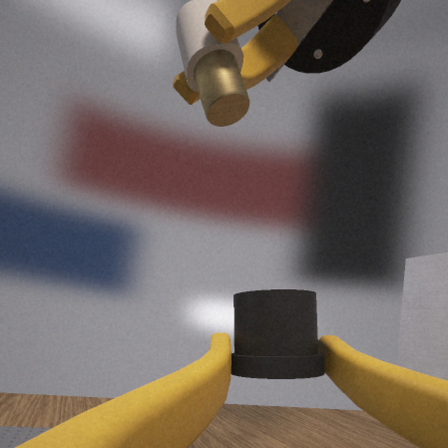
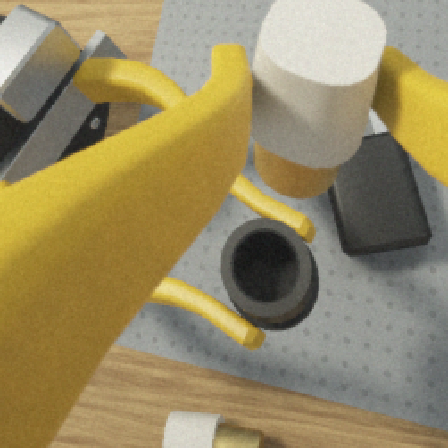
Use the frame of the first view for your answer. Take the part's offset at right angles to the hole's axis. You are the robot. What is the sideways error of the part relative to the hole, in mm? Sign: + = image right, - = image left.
-13.9 mm
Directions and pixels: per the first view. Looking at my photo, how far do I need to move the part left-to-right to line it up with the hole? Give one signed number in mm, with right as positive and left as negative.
+13.9 mm
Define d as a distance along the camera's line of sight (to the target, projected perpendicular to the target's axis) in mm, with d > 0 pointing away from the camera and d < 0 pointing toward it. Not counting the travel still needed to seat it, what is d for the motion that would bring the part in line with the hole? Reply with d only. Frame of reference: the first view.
-5.8
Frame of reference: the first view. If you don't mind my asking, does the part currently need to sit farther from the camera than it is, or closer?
closer
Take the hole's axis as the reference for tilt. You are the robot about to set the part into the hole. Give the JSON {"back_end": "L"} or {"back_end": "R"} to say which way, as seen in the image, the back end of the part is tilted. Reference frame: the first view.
{"back_end": "L"}
